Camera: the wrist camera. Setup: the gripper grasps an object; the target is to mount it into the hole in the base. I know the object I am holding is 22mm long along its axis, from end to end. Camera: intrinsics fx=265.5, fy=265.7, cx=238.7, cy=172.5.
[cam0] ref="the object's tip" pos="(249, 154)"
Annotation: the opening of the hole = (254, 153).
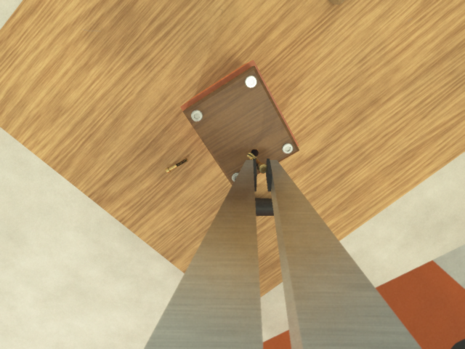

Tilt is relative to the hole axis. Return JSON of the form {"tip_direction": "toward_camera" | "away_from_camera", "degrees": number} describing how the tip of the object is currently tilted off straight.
{"tip_direction": "toward_camera", "degrees": 5}
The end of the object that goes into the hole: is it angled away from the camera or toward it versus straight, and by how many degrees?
Toward the camera, 5°
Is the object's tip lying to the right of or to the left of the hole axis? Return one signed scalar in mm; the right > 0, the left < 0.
-2.9
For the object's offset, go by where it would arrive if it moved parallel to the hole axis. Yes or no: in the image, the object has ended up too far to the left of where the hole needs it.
Yes
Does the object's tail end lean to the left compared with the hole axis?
No
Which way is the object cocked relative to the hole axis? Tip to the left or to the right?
Left
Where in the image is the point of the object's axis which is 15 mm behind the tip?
(258, 164)
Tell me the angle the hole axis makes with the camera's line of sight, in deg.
17
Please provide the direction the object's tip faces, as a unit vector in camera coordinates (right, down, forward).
[-0.26, -0.36, 0.90]
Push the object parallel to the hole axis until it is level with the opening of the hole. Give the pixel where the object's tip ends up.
(249, 153)
